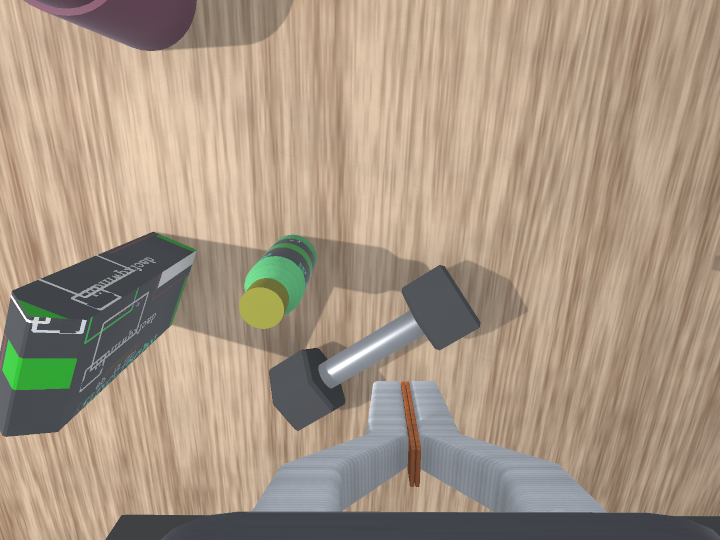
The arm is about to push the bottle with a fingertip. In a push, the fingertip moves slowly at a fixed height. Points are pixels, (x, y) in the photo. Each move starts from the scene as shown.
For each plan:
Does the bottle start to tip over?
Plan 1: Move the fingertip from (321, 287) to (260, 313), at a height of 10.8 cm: Yes.
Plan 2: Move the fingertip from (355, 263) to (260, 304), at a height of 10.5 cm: Yes.
